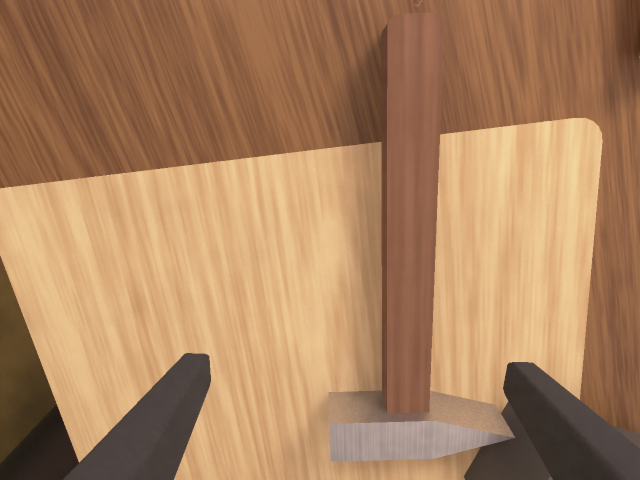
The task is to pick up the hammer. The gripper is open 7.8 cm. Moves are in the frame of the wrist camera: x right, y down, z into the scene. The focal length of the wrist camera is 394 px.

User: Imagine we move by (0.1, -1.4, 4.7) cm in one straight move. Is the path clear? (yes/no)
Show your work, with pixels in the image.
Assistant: Path of the gripper's tip: (357, 372) to (347, 293)
Height above the table: 9.9 cm to 5.0 cm
Nothing is in the way.
Answer: yes
